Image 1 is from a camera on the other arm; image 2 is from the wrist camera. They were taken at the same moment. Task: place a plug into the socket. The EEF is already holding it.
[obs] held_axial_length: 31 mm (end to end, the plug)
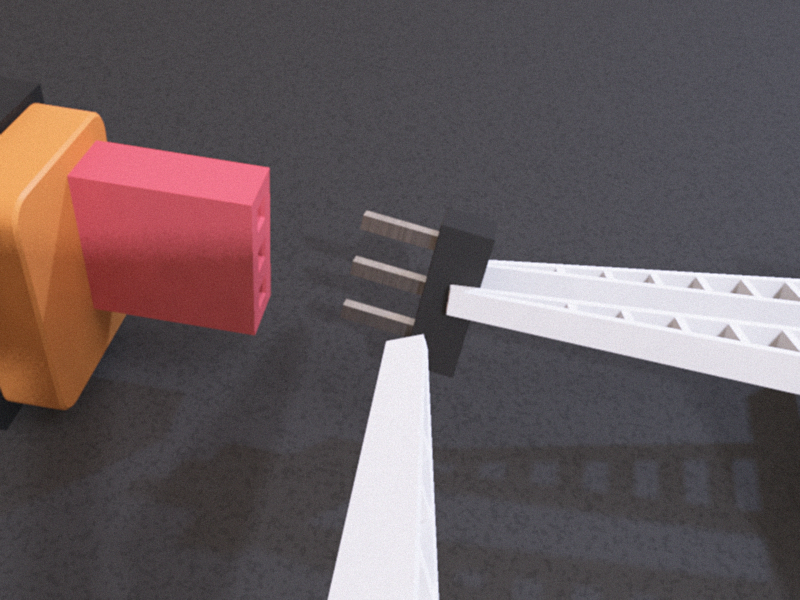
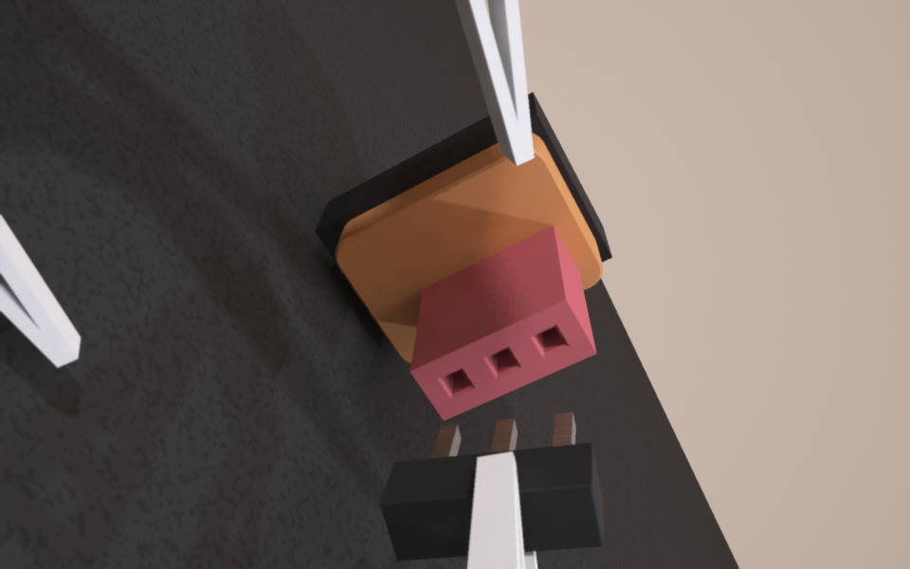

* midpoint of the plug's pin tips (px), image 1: (353, 265)
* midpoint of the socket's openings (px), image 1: (261, 254)
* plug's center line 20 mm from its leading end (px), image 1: (432, 288)
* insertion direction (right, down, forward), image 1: [-0.99, -0.16, 0.03]
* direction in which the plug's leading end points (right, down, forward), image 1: [-0.96, -0.28, 0.06]
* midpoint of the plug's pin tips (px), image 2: (507, 426)
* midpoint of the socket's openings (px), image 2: (502, 362)
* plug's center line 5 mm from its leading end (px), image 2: (505, 440)
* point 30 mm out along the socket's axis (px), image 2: (504, 444)
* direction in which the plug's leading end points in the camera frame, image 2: [0.15, -0.40, 0.91]
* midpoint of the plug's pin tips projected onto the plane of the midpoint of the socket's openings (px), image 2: (505, 368)
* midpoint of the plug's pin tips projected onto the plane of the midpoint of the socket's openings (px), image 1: (263, 250)

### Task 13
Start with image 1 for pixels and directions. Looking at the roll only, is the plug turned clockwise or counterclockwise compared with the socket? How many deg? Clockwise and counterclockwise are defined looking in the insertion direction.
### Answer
clockwise, 16°

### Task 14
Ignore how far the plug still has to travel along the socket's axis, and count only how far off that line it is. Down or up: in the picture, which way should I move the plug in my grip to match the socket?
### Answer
down

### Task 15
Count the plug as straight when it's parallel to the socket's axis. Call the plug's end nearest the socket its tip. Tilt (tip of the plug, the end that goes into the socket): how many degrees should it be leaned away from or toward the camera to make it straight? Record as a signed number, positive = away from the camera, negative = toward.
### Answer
-2°

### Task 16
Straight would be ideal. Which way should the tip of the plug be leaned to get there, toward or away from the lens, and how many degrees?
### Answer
Toward the lens, 2°

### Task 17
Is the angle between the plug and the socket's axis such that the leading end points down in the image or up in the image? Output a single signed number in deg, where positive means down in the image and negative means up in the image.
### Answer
-7

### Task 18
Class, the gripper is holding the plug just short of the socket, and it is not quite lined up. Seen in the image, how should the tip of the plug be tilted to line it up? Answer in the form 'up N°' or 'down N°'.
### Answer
down 7°

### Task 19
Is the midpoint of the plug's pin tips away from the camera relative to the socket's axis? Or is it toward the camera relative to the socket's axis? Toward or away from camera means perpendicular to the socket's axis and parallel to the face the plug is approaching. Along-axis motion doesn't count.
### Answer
away

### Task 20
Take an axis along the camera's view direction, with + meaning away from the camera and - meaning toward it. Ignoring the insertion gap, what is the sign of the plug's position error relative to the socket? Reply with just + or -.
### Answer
+

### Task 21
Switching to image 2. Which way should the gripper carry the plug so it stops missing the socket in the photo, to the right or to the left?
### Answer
It should carry it to the left.

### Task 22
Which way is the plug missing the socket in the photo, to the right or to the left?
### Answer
It's missing it to the right.

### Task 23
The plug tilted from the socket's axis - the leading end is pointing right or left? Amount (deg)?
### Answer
right, 6°

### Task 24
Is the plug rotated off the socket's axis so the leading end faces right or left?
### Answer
right
